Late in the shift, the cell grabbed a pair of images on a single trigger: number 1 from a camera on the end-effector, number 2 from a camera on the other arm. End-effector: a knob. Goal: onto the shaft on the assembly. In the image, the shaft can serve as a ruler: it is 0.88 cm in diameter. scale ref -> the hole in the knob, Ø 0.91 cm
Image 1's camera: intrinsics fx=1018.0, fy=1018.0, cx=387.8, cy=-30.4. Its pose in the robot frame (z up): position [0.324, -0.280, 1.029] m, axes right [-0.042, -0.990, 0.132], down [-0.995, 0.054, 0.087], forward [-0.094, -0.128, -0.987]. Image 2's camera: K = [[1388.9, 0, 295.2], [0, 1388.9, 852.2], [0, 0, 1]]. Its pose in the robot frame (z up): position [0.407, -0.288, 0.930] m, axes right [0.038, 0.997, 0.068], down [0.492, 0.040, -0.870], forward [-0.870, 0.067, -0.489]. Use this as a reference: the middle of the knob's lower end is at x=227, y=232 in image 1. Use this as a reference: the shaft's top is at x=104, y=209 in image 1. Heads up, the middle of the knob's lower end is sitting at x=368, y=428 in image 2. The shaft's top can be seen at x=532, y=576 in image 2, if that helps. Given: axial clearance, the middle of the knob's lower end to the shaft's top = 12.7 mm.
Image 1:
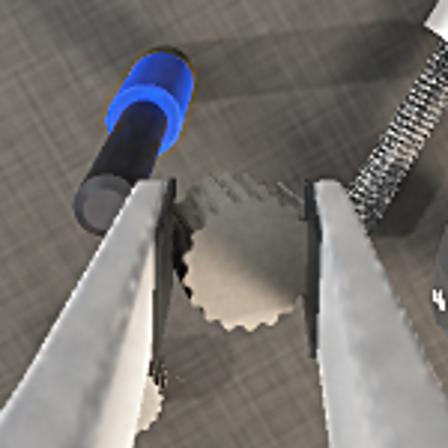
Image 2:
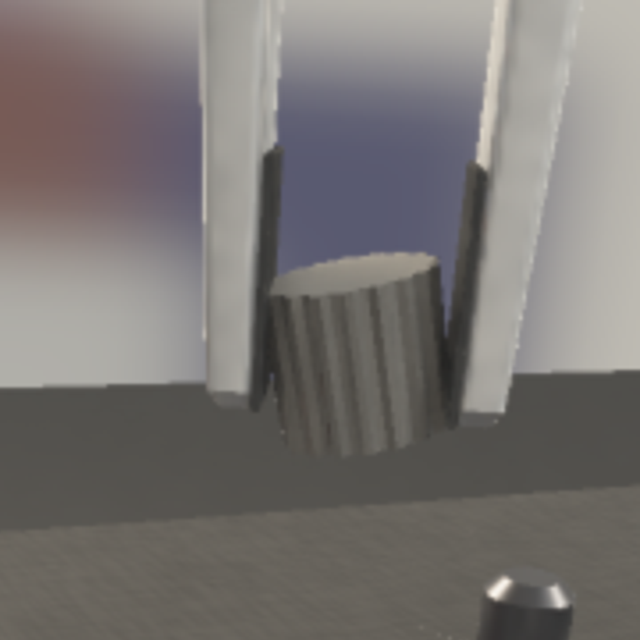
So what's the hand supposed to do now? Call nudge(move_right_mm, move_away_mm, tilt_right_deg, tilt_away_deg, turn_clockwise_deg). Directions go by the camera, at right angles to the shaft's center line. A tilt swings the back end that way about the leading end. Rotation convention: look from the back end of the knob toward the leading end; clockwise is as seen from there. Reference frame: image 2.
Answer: nudge(16.7, 2.7, 12, 5, 0)
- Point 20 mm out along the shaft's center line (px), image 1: x=80, y=264
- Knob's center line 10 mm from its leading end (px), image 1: x=245, y=255
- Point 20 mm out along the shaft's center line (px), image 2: x=566, y=357
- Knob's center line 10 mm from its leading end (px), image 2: x=353, y=313
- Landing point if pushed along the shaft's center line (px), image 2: x=355, y=566
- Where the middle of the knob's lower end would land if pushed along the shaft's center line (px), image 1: x=229, y=200
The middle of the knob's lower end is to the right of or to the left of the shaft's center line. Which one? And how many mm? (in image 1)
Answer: 16 mm right
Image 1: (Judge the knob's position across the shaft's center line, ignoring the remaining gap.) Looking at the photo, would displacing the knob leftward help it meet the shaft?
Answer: Yes
